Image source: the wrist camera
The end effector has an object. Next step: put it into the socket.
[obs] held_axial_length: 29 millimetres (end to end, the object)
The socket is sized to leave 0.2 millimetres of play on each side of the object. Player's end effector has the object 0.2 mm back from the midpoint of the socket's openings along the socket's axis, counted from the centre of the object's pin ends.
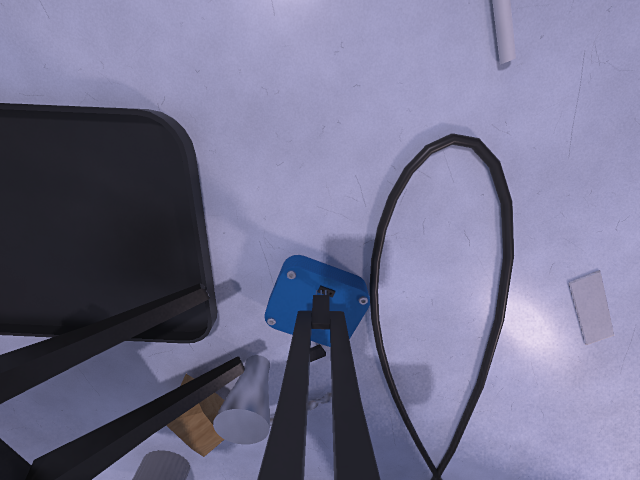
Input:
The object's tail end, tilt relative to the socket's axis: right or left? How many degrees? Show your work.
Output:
Tip at (321, 290)
20 mm back along its center line: (320, 313)
If it were straight, that would be at (320, 313)
The difference has a component of 0.0 px right
At about 2.04 px/mm, that's 0.0 / 2.04 = 0.0 mm
Its tail end leans asin(0.0 / 20) = 0° that way
Answer: 0°
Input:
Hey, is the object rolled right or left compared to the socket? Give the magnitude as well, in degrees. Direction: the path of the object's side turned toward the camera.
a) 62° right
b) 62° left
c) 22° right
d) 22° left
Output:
d
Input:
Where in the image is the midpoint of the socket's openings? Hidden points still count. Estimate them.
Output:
(326, 292)
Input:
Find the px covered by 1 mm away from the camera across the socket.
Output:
1.5
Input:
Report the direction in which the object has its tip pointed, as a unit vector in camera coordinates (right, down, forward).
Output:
[0.02, -0.42, 0.91]
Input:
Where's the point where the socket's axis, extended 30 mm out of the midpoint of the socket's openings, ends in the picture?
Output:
(327, 329)
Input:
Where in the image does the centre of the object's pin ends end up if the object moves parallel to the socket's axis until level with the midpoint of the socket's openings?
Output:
(321, 290)
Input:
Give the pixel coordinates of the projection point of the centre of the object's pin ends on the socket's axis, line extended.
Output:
(326, 292)
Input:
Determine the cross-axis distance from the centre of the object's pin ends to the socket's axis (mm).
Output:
3.2
